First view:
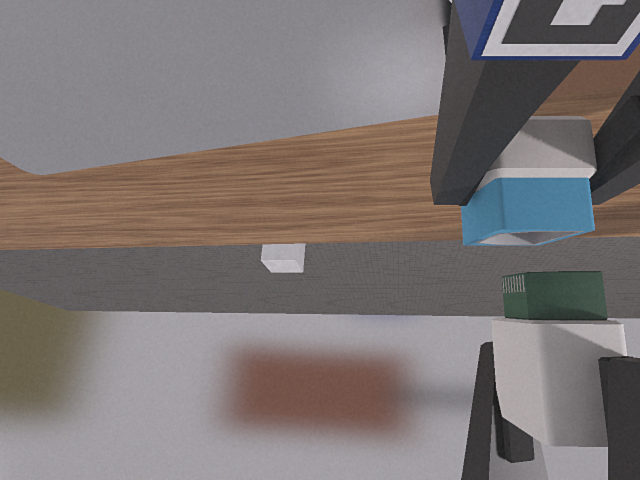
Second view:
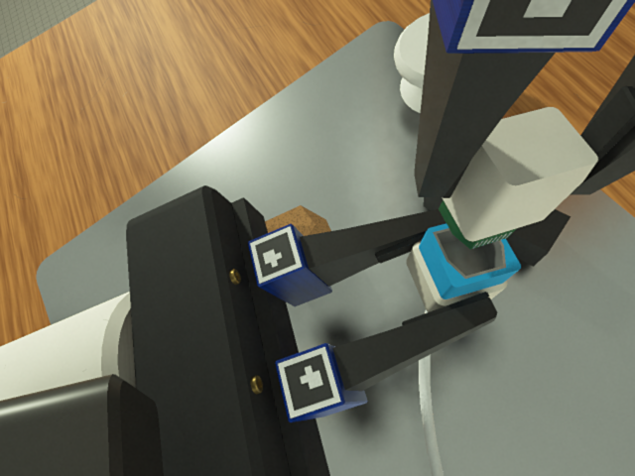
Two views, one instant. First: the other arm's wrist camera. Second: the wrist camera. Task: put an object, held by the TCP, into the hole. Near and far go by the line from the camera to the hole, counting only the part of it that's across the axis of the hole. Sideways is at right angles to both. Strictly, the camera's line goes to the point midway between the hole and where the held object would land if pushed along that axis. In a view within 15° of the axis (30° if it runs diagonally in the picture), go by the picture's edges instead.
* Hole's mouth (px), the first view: [521, 238]
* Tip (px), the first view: [544, 274]
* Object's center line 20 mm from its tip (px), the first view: [553, 368]
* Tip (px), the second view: [475, 222]
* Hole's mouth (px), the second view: [472, 248]
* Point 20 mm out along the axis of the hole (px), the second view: [502, 212]
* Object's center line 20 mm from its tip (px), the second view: [507, 179]
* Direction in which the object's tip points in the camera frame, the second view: [-0.01, 0.46, 0.89]
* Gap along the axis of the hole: 8.1 mm
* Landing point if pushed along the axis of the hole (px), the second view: [465, 235]
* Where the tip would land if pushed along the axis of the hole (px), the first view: [541, 238]

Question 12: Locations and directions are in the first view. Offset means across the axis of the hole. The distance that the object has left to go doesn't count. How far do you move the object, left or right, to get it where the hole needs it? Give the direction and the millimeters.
3.9 mm left

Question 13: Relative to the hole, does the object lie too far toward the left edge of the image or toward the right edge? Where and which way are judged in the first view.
It lies too far toward the right edge.
